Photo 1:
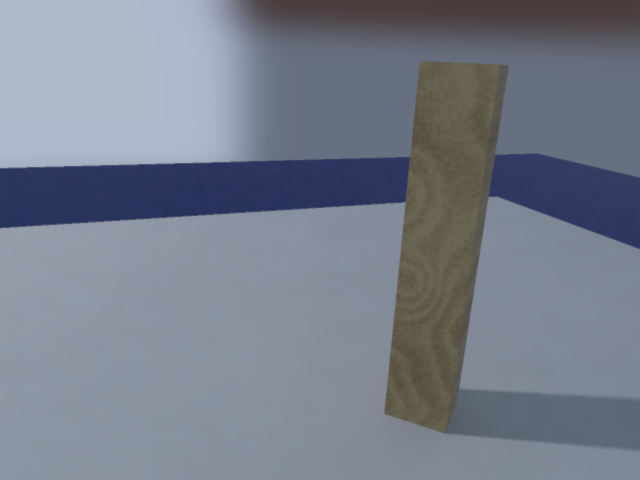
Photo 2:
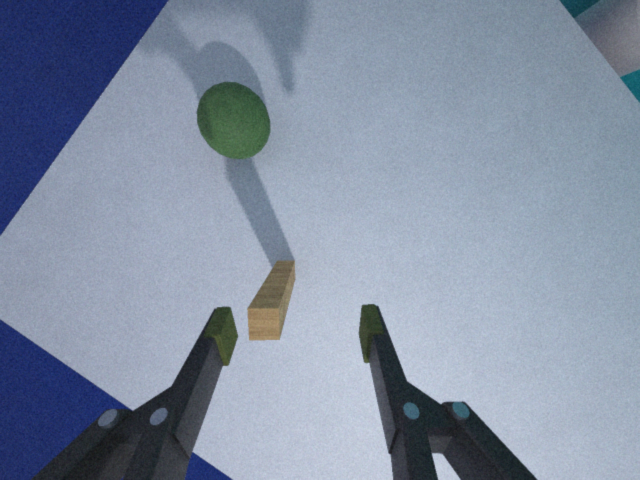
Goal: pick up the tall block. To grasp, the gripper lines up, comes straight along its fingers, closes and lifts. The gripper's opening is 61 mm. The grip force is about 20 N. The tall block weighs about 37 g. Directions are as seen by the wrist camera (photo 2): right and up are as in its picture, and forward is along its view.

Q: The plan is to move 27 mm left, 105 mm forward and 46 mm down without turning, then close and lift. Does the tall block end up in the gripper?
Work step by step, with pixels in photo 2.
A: Open fingertips: (245, 333) and (311, 332)
Their height above the table: 73 mm
Way in: clear.
Between the pads: nothing. They close 19 mm to the side of it.
Answer: No
